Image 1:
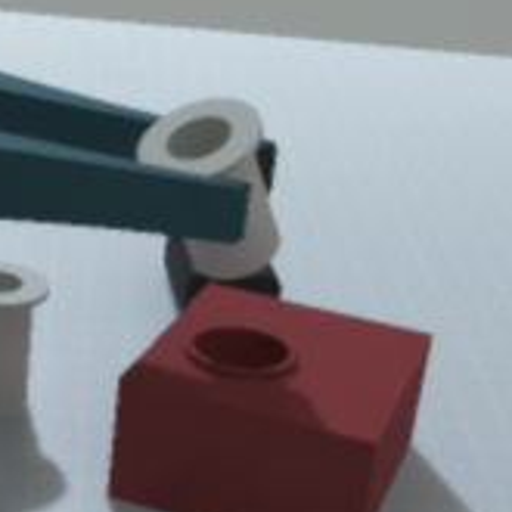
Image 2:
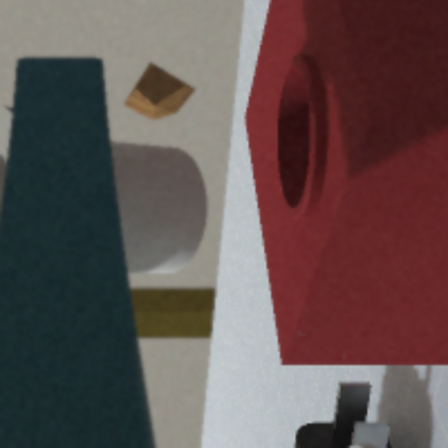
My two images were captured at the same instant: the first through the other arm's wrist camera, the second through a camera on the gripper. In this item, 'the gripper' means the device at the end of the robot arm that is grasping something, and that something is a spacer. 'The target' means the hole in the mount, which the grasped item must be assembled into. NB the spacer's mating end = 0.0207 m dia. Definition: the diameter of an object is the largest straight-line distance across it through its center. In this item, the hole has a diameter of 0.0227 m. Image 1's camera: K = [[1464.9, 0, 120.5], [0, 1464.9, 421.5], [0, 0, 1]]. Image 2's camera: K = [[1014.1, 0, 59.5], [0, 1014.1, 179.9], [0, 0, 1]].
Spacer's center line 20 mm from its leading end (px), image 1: x=214, y=182
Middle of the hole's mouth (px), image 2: x=292, y=137
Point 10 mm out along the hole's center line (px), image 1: x=247, y=307

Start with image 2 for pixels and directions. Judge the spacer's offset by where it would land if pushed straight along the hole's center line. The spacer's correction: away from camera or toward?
Toward the camera.

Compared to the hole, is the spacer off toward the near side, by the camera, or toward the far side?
Toward the far side, 3.9 mm.
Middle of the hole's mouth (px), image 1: x=241, y=347
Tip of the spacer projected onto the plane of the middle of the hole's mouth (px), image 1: x=226, y=324
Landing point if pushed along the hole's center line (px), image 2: x=287, y=210
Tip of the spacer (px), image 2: x=168, y=210
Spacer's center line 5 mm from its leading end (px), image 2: x=142, y=208
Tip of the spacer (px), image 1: x=237, y=248

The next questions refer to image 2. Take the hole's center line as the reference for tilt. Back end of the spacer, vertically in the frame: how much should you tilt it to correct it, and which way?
4°, down
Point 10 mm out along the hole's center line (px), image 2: x=230, y=137
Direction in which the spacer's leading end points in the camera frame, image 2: [0.87, 0.06, 0.49]

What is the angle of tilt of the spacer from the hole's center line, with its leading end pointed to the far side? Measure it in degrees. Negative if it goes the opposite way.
+30

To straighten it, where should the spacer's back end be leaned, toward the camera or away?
It should be leaned away from the camera.
